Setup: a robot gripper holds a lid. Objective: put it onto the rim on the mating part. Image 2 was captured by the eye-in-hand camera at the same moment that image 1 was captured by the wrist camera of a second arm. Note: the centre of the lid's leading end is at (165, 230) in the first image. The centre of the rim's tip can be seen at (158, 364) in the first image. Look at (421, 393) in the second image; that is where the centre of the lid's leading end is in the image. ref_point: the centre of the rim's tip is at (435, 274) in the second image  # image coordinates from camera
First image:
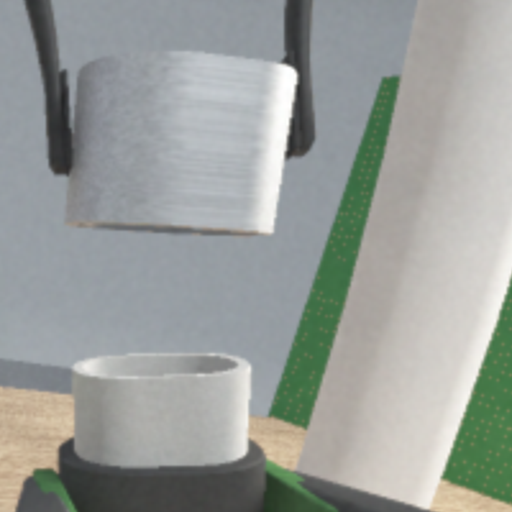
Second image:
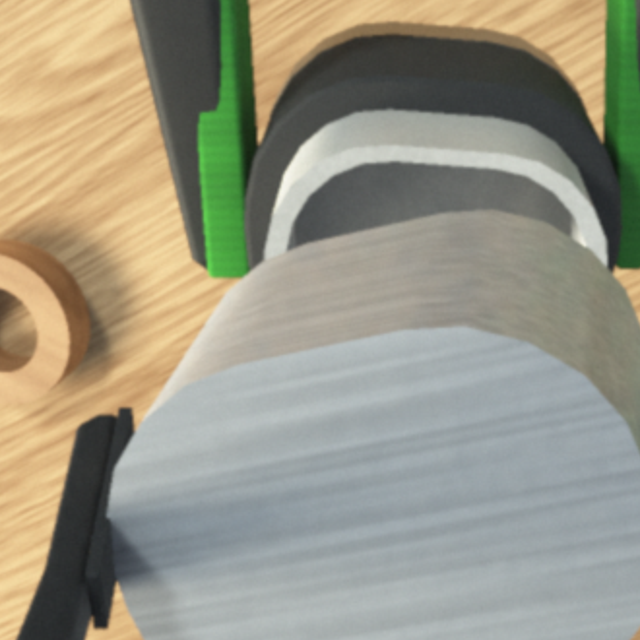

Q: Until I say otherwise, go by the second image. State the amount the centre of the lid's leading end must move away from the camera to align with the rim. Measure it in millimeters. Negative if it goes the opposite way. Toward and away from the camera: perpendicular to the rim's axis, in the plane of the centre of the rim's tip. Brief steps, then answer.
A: The second image: leading end at (421, 393), rim at (435, 274)
The first image: leading end at (165, 230), rim at (158, 364)
Let g be the gap along the axis, d the offset away from the second image's camera, and s the offset to the right in the second image
s ≈ -1.8 mm
In the second image it looks 10.7 mm out along the axis: 0.29 g + 0.96 d + 0.02 s = 10.7
In the first image it looks 27.8 mm out along the axis: 0.98 g + 0.18 d - 0.05 s = 27.8
Solving: g = 27.8 mm, d = 2.8 mm
Answer: -2.8
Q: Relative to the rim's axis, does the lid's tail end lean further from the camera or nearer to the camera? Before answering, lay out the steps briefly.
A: Leading end at (421, 393)
20 mm back along its center line: (394, 489)
If it were straight, that would be at (423, 483)
The difference has a component of 6.4 px further from the camera
At about 11.53 px/mm, that's 6.4 / 11.53 = 0.6 mm
Its tail end leans asin(0.6 / 20) = 2° that way, so its leading end points nearer to the camera
Answer: Further
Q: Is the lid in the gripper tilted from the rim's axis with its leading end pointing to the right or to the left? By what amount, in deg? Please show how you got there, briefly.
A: Leading end at (421, 393)
20 mm back along its center line: (394, 489)
If it were straight, that would be at (423, 483)
The difference has a component of 29.5 px to the left
At about 12.57 px/mm, that's 29.5 / 12.57 = 2.3 mm
Its tail end leans asin(2.3 / 20) = 7° that way, so its leading end points to the right
Answer: Right, 7°
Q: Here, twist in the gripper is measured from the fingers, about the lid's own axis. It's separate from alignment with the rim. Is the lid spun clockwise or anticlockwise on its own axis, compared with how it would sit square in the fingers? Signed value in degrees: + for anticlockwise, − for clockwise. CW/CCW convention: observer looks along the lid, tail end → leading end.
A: +15
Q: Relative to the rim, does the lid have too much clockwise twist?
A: No.
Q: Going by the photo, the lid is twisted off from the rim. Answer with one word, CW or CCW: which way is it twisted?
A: CCW
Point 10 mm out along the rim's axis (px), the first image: (159, 317)
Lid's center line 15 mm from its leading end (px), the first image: (174, 153)
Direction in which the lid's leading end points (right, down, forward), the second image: [0.12, -0.36, 0.92]
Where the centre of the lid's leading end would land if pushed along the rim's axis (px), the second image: (419, 301)
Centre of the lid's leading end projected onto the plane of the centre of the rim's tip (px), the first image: (163, 361)
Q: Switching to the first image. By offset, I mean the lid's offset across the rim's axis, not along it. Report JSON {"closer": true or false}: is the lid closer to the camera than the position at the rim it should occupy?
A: {"closer": false}
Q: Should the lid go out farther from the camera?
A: No
